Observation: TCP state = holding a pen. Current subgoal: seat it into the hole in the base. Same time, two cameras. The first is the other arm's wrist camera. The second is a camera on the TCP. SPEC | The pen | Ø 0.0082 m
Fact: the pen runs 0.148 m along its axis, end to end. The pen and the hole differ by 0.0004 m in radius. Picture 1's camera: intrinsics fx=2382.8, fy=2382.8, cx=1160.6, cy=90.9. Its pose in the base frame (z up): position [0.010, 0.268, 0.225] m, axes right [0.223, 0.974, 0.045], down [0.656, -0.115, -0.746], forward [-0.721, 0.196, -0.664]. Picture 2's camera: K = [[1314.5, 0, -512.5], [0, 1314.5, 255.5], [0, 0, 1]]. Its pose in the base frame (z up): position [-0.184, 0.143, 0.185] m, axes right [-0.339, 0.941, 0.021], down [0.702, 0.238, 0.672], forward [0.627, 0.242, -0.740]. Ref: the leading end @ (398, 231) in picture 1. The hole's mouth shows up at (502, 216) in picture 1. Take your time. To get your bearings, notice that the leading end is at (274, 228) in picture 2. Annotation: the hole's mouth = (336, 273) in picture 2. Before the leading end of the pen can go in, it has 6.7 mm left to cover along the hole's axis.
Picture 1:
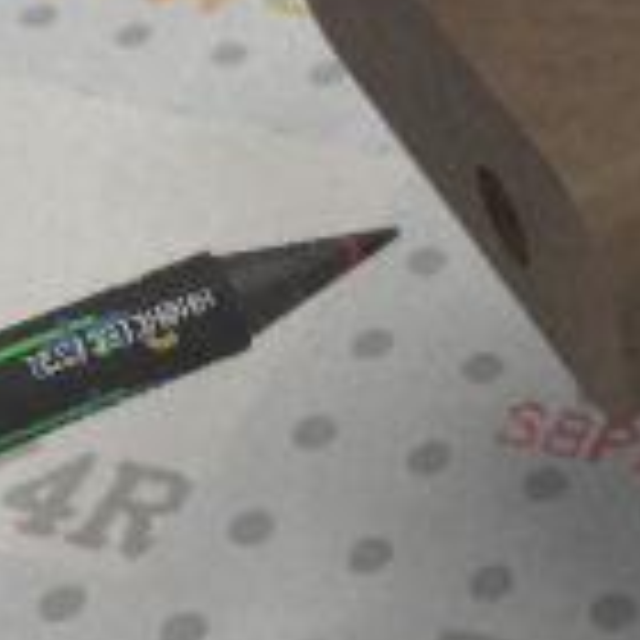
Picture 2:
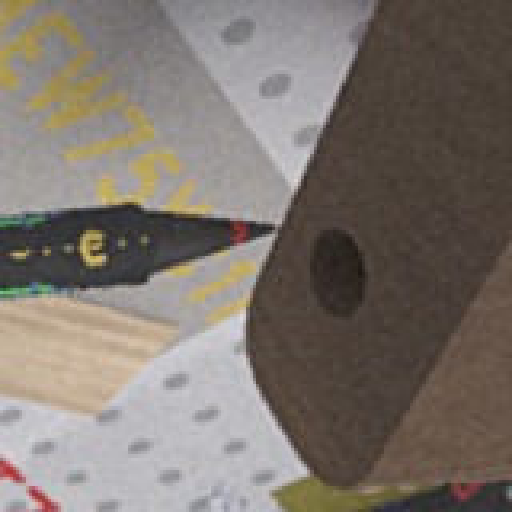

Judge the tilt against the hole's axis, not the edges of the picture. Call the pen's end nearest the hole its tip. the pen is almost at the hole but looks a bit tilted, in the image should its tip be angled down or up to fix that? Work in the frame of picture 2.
its tip should be angled down.
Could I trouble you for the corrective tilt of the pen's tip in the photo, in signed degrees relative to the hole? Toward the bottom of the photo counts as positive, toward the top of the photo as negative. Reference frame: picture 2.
+2°
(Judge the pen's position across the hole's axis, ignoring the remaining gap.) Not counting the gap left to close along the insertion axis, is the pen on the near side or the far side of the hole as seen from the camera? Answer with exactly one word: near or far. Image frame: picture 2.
near
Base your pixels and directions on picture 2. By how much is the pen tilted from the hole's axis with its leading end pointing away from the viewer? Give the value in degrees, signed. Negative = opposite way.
1
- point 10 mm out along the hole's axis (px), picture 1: (380, 268)
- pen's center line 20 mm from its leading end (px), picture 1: (142, 334)
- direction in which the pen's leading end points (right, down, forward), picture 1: [0.78, -0.35, 0.51]
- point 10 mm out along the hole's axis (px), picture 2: (233, 280)
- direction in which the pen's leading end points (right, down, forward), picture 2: [0.99, -0.11, -0.02]
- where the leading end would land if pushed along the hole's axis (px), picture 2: (345, 223)
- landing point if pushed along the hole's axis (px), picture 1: (478, 197)
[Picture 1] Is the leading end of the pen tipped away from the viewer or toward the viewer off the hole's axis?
away
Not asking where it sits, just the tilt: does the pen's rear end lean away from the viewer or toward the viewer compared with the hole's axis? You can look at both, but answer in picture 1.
toward
